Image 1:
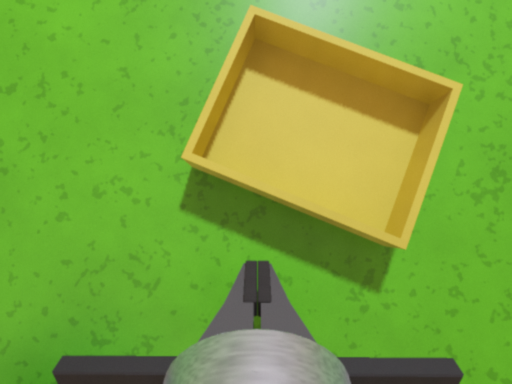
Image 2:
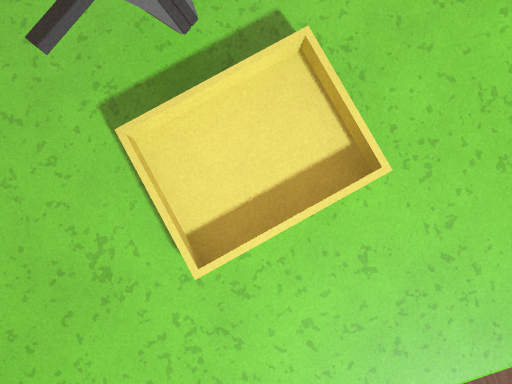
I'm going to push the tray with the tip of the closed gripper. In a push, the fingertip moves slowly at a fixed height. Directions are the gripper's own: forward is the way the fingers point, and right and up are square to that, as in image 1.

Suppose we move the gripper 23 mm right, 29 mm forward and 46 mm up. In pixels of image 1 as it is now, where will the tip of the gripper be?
(301, 161)

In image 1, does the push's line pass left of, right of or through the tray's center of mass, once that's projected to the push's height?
Through it

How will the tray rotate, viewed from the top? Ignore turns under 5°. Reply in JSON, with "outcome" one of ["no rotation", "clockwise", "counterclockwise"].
{"outcome": "no rotation"}

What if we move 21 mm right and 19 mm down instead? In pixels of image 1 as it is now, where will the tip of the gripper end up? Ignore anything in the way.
(296, 295)

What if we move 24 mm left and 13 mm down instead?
(211, 286)

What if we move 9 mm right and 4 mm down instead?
(275, 273)

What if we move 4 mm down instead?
(257, 273)
